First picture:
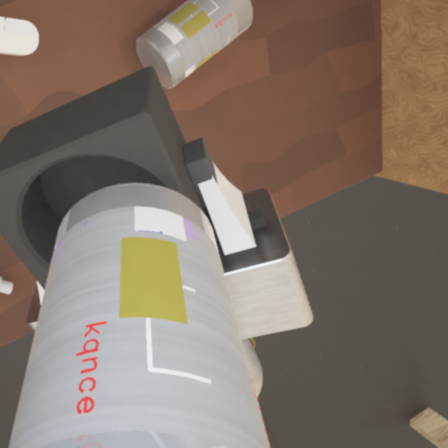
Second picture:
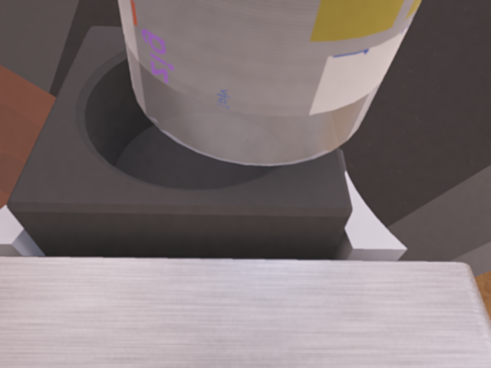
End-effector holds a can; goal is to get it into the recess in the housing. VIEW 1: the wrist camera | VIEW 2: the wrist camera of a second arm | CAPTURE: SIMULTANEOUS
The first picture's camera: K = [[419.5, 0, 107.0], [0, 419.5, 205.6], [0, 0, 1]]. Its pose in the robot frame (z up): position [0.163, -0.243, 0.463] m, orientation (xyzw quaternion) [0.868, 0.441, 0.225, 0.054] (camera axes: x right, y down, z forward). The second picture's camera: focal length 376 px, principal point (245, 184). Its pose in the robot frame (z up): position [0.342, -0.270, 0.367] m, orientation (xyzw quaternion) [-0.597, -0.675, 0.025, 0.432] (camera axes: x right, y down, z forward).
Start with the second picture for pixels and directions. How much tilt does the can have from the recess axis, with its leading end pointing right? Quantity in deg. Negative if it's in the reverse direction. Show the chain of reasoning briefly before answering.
Leading end at (251, 81)
10 mm back along its center line: (256, 49)
If it were straight, that would be at (253, 48)
The difference has a component of 2.5 px right
At about 3.9 px/mm, that's 2.5 / 3.9 = 0.6 mm
Its rear end leans asin(0.6 / 10) = 3° that way, so its leading end points left
So: -3

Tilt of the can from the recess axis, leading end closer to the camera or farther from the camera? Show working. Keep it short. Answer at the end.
Leading end at (251, 81)
10 mm back along its center line: (256, 49)
If it were straight, that would be at (253, 48)
The difference has a component of 0.8 px closer to the camera
At about 2.22 px/mm, that's 0.8 / 2.22 = 0.4 mm
Its rear end leans asin(0.4 / 10) = 2° that way, so its leading end points farther from the camera
So: farther

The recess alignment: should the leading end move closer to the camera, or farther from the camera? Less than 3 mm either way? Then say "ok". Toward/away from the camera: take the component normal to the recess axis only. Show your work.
The second picture: leading end at (251, 81), recess at (199, 96)
The first picture: leading end at (134, 246), recess at (97, 229)
Let g be the gap along the axis, d the offset away from the second picture's camera, and s the offset to the right in the second picture
s ≈ 15.2 mm
In the second picture it looks 3.6 mm out along the axis: 0.78 g + 0.62 d - 0.05 s = 3.6
In the first picture it looks 3.7 mm out along the axis: 0.62 g - 0.61 d - 0.49 s = 3.7
Solving: g = 11.1 mm, d = -7.0 mm
So: farther
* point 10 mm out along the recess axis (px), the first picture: (94, 243)
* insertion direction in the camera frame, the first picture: [0.12, -0.56, 0.82]
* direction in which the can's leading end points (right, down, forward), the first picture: [0.04, -0.57, 0.82]
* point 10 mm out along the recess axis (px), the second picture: (197, 69)
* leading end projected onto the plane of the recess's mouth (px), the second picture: (249, 112)
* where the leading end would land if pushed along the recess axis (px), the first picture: (136, 230)

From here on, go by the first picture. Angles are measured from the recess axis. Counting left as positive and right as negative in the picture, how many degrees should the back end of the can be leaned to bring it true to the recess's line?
4°

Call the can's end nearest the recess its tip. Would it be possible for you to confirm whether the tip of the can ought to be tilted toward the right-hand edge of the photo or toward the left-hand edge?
It ought to be tilted toward the right-hand edge.
